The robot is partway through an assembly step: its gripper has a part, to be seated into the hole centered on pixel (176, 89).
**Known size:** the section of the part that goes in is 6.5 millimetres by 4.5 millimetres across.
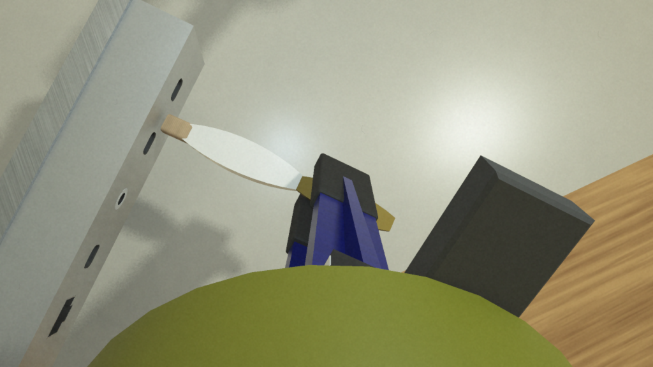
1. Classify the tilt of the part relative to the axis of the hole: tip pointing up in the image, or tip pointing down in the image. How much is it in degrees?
Down, 1 deg

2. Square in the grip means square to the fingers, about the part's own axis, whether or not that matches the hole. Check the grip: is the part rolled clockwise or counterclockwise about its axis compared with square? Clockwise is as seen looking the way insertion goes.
Clockwise

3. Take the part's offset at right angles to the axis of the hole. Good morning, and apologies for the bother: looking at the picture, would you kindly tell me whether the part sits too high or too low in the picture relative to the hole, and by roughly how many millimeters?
Too low, by 11.7 mm

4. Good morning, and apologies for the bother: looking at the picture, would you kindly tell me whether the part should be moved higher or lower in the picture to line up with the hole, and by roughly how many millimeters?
Higher, by 11.7 mm

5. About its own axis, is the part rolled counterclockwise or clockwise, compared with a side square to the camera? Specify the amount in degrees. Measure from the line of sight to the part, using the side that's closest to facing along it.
Clockwise, 8 deg

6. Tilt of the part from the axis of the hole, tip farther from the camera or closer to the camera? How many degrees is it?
Farther, 8 deg

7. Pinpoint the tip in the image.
[165, 123]

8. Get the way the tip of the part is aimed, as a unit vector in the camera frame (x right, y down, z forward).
[-0.91, -0.41, 0.02]

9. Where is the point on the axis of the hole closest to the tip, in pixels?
[181, 92]

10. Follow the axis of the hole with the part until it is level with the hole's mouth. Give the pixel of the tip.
[161, 121]

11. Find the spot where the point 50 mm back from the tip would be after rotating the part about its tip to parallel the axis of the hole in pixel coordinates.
[301, 185]

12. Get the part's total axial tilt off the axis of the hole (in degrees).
8 deg

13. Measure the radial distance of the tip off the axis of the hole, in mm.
11.8 mm
